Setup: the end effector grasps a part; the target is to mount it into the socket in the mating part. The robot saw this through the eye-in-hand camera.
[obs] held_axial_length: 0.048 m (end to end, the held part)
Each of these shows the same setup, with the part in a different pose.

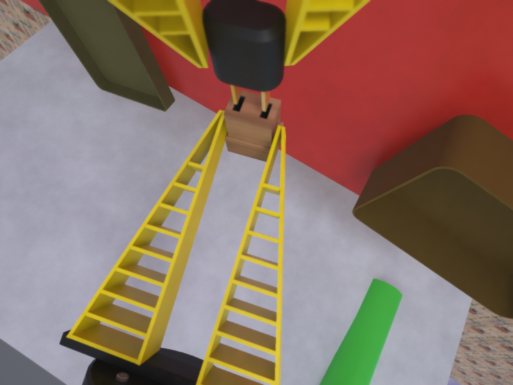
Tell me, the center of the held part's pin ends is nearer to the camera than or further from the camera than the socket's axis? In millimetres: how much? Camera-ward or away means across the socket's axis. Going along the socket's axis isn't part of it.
Nearer, 2 mm
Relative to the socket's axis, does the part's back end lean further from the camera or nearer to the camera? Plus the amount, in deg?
Nearer, 1.4°
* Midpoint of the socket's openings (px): (252, 106)

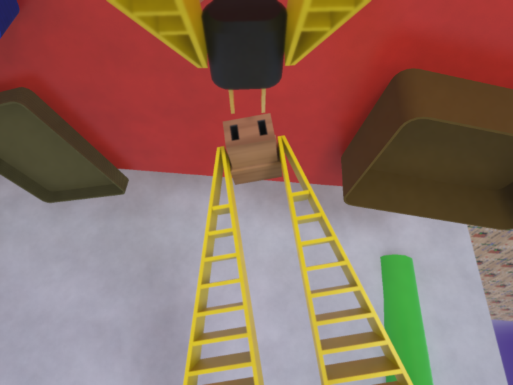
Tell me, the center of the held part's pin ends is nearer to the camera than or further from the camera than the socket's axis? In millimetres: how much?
Further, 3 mm
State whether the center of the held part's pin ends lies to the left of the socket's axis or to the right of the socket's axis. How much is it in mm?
Right, 2 mm
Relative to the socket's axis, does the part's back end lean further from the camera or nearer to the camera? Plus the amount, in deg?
Nearer, 1.6°
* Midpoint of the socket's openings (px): (248, 130)

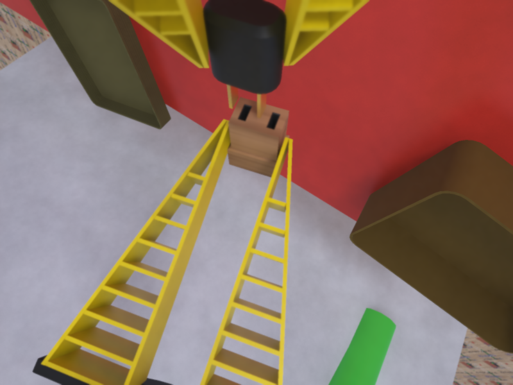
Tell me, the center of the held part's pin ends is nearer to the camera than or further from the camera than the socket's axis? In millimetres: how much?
Further, 4 mm
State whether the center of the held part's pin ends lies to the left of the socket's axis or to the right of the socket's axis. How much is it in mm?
Left, 5 mm
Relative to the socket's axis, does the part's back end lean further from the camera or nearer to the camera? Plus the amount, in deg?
0.0°
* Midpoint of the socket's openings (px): (259, 116)

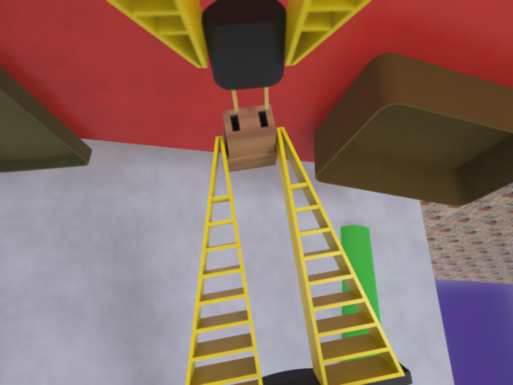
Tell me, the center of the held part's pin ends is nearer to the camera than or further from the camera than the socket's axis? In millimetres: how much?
Further, 2 mm
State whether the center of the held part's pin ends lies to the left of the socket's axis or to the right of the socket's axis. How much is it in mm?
Right, 1 mm
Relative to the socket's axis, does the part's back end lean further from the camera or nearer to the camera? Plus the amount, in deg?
Further, 2.6°
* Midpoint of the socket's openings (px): (249, 121)

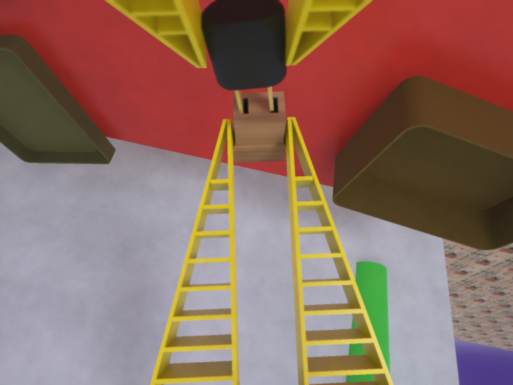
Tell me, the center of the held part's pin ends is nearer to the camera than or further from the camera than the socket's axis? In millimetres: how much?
Nearer, 2 mm
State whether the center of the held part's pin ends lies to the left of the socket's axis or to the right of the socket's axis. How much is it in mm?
Left, 1 mm
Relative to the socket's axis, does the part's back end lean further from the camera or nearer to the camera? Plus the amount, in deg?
Nearer, 0.8°
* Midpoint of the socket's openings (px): (259, 105)

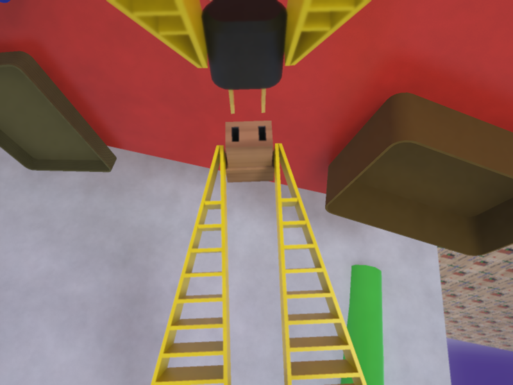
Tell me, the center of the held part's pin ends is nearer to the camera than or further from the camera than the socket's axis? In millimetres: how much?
0 mm
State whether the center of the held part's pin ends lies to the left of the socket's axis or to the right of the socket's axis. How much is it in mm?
0 mm
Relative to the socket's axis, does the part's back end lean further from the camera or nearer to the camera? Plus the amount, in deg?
0.0°
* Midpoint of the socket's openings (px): (248, 133)

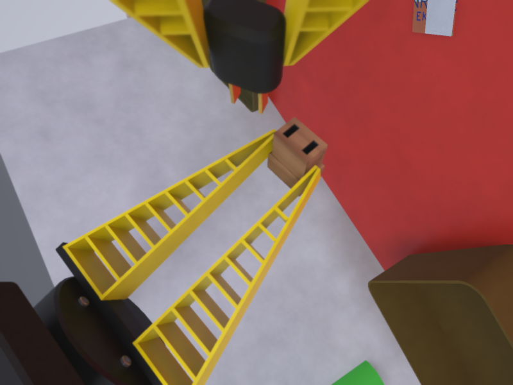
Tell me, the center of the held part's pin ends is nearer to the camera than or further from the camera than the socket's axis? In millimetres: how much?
Further, 2 mm
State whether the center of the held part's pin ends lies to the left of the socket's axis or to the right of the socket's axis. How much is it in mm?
Left, 24 mm
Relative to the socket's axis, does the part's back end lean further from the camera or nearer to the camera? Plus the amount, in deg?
Nearer, 4.3°
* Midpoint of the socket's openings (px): (300, 139)
